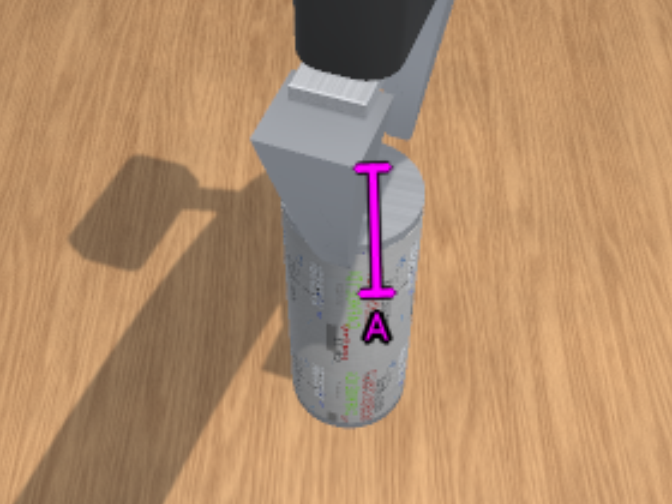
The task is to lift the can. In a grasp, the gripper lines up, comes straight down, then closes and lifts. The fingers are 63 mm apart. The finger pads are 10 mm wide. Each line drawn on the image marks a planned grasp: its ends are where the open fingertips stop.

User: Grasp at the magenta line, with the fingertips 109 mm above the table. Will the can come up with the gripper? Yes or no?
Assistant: Yes
